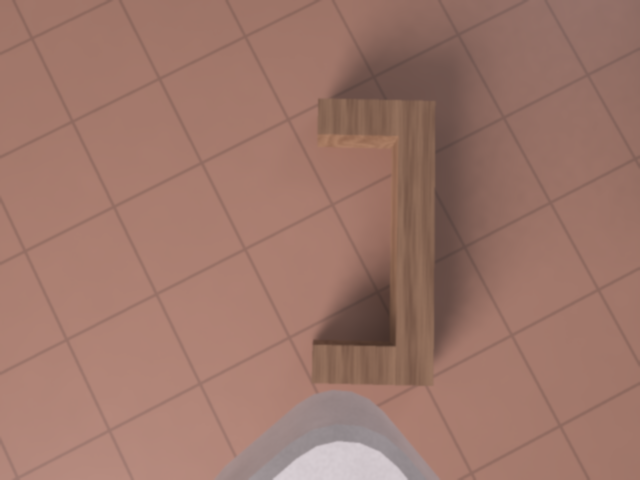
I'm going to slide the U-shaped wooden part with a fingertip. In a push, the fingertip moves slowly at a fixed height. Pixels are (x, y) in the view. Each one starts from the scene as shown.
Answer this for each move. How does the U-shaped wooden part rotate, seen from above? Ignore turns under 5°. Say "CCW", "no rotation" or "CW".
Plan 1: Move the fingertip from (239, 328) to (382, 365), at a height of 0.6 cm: CCW
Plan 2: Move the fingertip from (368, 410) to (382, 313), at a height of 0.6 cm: no rotation
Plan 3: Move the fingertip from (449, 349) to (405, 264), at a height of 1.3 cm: CW
